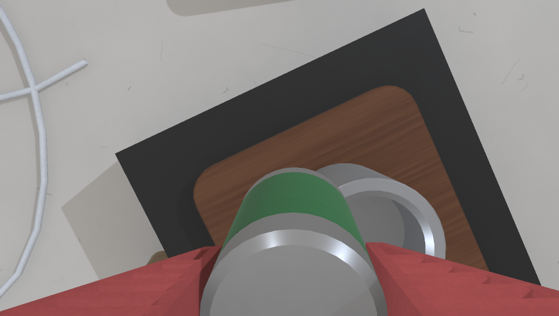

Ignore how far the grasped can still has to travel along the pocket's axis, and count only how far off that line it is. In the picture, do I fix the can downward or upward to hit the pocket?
Fix it downward in the picture.
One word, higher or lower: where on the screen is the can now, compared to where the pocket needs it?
higher
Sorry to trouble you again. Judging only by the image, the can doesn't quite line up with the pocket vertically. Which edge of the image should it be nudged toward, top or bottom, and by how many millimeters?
Bottom, 10.5 mm
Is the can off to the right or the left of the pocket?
It's off to the left.
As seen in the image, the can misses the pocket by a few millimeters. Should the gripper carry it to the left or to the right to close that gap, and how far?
To the right, 23.6 mm
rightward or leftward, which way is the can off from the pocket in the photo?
leftward
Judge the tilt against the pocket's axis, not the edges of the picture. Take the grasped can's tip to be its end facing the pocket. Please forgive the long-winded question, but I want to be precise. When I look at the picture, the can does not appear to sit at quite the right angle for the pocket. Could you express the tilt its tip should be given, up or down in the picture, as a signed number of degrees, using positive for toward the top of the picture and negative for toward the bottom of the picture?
-4°
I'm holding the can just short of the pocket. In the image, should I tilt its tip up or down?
Down
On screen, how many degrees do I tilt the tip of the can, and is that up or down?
4°, down
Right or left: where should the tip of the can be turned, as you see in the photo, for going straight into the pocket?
left
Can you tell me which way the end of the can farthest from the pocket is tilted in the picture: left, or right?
Left
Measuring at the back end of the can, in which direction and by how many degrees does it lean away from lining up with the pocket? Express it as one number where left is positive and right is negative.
+6°
